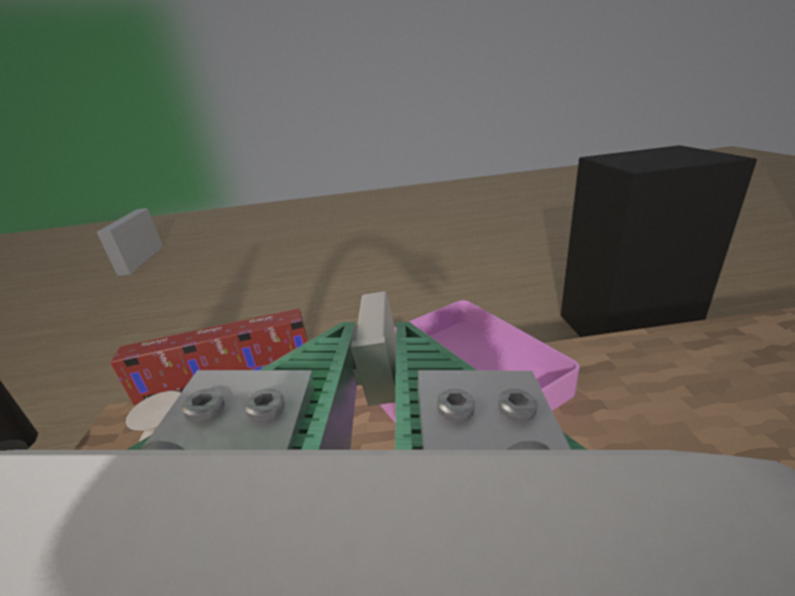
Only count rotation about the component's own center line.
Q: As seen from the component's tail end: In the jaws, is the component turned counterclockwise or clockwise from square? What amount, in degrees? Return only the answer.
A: 10° counterclockwise
